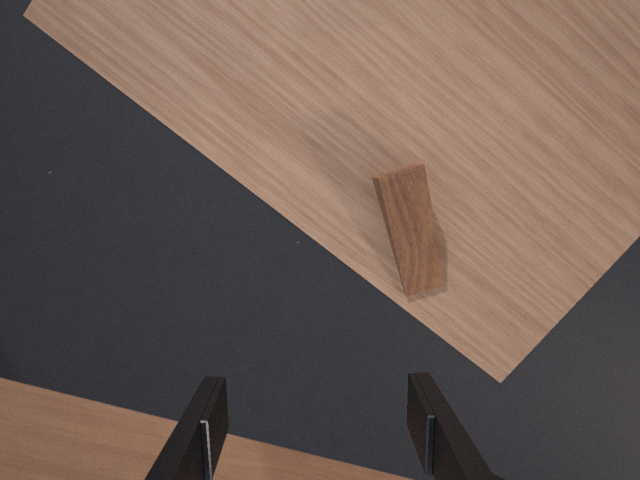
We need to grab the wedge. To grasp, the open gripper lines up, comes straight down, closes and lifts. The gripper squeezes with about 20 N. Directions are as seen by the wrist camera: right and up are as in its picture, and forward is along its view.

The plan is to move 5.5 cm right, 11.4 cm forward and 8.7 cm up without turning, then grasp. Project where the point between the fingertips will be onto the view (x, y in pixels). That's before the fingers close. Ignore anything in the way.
(404, 194)

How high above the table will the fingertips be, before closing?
0.8 cm

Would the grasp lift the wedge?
Yes

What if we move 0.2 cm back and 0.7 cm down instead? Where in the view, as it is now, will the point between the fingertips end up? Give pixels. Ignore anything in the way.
(317, 423)

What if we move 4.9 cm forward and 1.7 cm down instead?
(318, 393)
